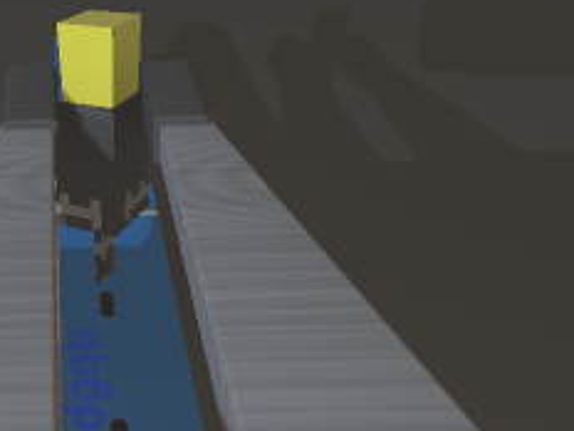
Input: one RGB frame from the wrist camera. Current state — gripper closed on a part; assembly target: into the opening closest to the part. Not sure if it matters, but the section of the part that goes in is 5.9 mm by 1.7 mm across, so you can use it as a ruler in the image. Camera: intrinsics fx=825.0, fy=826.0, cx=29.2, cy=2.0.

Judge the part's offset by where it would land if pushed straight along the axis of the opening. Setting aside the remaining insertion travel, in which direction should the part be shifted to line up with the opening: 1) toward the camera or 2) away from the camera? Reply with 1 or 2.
2

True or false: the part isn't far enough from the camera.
True

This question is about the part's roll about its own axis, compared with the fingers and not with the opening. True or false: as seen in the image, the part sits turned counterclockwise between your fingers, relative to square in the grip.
False

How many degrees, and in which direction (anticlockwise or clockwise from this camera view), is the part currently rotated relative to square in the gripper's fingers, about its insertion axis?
29.3°, clockwise

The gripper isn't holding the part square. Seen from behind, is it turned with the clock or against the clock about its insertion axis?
It's turned with the clock.

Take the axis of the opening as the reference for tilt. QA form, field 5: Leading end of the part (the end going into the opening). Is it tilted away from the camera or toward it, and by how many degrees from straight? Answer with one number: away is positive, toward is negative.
-10.2°

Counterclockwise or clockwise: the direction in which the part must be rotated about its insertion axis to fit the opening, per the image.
counterclockwise

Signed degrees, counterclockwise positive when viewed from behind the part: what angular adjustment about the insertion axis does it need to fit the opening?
+29.3
